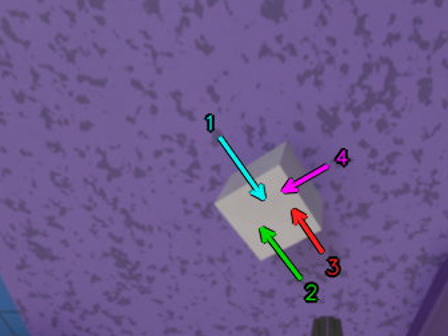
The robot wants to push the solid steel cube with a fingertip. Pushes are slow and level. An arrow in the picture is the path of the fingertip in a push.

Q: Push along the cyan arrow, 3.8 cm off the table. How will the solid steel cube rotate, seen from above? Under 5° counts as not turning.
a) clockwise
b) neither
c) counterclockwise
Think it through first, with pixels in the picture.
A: The push goes from [220, 138] to [262, 197].
In the picture, it goes mostly down.
The center of mass is at [273, 201]. Projected to the push's height, it's at [271, 208].
The push's line passes through the center of mass.
Pushing down, through the center of mass, slides it with almost no turn.
Answer: b
